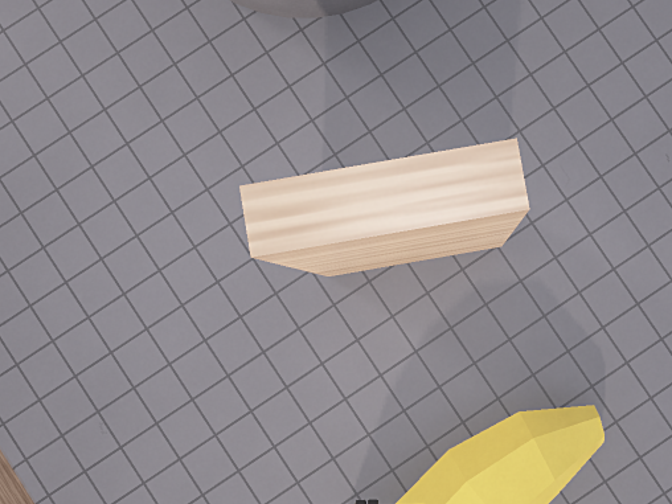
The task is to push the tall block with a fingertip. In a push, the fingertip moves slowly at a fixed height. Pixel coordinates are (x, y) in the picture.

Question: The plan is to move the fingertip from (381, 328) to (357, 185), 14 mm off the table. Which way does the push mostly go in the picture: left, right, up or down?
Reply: up

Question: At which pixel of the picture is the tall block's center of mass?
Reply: (401, 223)

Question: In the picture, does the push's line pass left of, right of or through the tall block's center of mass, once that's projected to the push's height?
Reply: Left of it

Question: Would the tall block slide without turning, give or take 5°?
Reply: No
